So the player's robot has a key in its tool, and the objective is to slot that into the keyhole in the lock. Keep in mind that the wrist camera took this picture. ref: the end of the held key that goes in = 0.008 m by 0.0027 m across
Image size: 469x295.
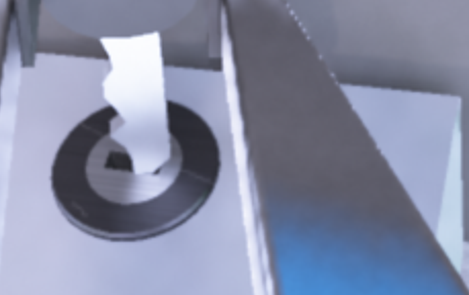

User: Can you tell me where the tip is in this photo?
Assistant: x=143, y=166
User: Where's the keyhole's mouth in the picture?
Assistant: x=133, y=163
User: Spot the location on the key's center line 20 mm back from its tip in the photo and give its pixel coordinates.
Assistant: x=131, y=64
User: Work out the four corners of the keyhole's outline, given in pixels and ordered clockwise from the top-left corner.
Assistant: x=109, y=150, x=164, y=157, x=158, y=175, x=103, y=168
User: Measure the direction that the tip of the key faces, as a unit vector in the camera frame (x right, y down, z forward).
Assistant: [0.07, 0.75, 0.65]
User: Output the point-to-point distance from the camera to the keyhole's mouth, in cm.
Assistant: 18.5 cm
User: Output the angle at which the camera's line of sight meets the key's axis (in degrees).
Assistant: 42
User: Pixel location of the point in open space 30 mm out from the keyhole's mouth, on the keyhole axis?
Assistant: x=88, y=21
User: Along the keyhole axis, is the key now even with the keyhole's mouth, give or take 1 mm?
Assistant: Yes
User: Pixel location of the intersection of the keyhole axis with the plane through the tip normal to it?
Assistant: x=133, y=161
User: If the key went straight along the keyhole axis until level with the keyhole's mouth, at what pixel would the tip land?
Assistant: x=143, y=167
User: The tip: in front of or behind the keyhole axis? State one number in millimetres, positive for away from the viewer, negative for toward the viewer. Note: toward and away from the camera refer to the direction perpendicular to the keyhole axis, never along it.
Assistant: -1
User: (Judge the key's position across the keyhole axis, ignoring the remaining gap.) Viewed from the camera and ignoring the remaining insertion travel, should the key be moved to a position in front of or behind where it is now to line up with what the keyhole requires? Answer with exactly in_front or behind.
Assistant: behind
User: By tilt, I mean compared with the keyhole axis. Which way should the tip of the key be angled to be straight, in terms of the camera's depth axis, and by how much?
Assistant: Away from the camera, 3°
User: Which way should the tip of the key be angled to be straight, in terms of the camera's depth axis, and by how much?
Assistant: Away from the camera, 3°
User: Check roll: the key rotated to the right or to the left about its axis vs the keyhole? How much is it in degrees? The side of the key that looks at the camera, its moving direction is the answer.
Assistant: 19° right
